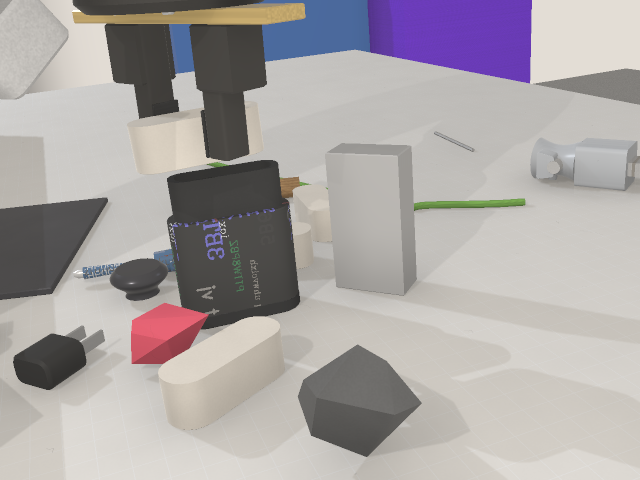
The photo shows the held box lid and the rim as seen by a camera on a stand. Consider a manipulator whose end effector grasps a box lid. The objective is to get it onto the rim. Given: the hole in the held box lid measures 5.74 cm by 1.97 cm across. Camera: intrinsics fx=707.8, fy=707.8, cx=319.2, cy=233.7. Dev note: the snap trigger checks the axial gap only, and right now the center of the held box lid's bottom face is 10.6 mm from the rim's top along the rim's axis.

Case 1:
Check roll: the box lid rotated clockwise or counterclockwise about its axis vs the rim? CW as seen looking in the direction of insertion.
counterclockwise
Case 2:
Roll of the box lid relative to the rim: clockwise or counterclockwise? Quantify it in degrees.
4° counterclockwise
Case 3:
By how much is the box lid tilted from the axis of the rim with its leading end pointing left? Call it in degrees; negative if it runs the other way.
-1
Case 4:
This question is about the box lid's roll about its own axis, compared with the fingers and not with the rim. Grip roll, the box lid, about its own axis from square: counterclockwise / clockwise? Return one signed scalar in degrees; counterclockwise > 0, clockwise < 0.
-28
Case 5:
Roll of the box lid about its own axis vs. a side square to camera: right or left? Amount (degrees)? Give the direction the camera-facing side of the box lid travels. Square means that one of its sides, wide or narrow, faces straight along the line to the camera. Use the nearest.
10° right
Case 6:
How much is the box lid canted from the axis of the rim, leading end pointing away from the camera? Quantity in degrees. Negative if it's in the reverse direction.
0
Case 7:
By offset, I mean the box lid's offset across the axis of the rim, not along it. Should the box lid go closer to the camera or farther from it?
Farther
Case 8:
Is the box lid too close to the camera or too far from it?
Too close
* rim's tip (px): (223, 170)
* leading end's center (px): (201, 159)
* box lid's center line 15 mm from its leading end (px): (196, 127)
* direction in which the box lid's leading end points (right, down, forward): [0.11, 0.93, 0.36]
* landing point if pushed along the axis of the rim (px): (204, 180)
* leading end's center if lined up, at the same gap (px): (220, 150)
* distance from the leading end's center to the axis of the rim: 16.4 mm
